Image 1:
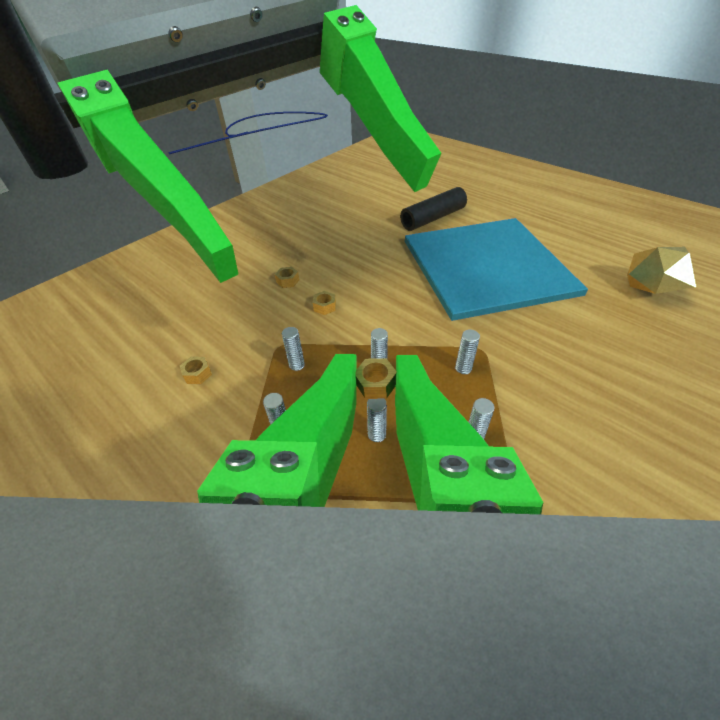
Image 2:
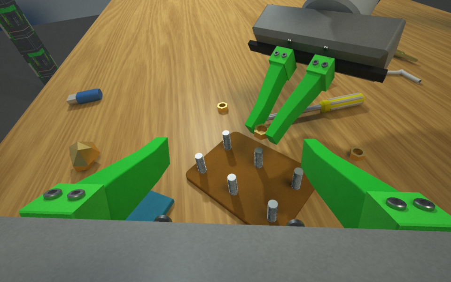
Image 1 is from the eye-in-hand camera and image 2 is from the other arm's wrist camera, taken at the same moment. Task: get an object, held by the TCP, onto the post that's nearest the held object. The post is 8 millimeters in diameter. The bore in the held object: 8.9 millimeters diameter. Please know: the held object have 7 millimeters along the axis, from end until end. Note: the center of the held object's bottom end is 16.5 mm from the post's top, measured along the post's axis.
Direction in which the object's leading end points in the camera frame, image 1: [0.10, 0.68, 0.73]
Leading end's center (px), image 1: (376, 384)
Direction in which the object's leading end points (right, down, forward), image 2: [0.05, 0.68, 0.73]
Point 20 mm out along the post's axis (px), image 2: (258, 134)
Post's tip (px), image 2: (258, 149)
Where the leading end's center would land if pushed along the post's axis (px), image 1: (376, 412)
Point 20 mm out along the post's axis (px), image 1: (376, 369)
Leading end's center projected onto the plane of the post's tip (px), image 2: (261, 147)
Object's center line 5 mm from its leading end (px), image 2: (261, 130)
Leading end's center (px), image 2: (261, 134)
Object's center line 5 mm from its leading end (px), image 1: (375, 375)

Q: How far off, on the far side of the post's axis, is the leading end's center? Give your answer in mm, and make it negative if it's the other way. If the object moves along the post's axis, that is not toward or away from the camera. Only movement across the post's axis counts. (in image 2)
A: 4

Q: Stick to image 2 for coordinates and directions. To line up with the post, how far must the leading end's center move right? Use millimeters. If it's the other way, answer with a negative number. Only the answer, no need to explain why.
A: -2

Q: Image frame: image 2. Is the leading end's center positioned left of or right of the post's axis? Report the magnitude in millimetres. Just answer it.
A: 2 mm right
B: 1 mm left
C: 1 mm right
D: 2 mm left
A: A
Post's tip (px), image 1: (376, 402)
